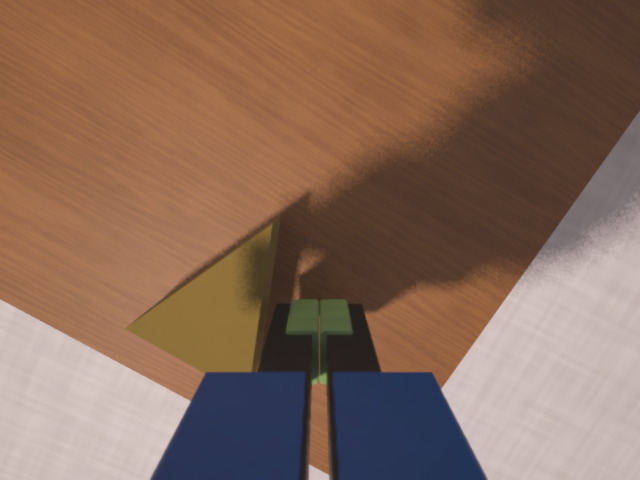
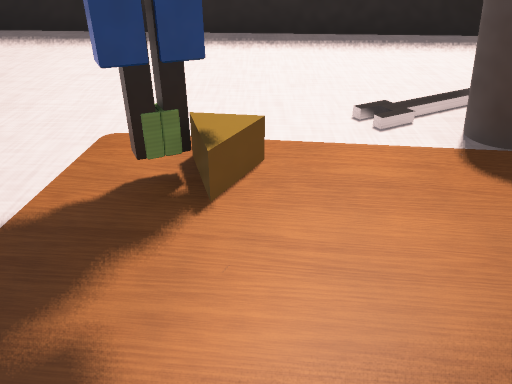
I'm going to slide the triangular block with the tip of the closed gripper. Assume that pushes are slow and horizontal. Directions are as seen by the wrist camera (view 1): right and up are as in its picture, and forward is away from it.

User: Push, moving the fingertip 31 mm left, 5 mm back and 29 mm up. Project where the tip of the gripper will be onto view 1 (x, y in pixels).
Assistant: (233, 245)

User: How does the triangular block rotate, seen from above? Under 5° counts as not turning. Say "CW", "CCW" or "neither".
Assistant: CCW

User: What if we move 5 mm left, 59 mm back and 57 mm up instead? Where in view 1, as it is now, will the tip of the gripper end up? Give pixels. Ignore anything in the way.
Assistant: (296, 121)
